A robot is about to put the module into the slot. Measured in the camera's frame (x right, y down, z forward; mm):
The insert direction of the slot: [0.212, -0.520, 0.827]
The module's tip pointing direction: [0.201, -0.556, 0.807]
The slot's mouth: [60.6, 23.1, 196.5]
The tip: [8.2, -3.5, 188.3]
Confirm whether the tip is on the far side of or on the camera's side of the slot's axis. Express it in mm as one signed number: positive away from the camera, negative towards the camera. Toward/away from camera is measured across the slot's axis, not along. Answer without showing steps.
-27.0
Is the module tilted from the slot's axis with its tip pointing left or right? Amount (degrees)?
Left, 1°
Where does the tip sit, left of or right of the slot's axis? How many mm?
Left, 52.8 mm
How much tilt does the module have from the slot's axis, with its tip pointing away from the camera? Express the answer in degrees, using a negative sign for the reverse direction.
-2
